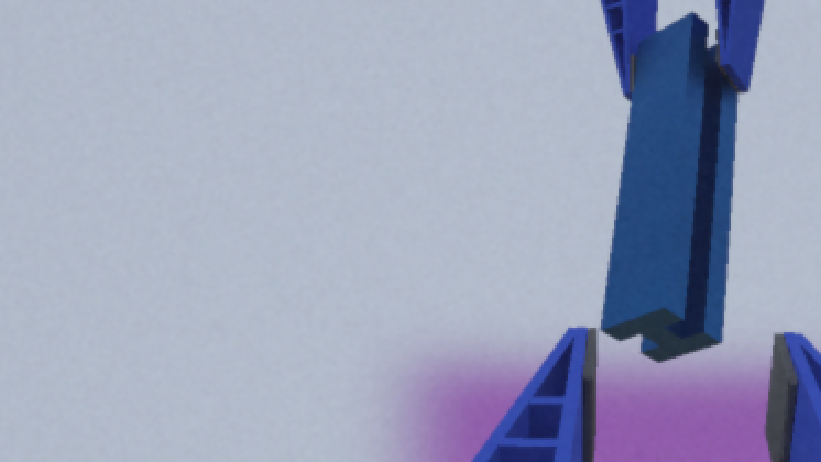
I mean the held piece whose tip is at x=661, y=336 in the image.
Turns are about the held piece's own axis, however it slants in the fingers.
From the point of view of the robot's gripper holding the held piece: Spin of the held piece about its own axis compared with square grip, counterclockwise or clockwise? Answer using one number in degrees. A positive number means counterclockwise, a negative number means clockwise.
-16
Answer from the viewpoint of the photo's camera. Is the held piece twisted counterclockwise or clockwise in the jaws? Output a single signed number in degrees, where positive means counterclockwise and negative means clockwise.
16
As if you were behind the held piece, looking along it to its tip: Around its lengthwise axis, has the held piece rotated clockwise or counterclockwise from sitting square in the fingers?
clockwise
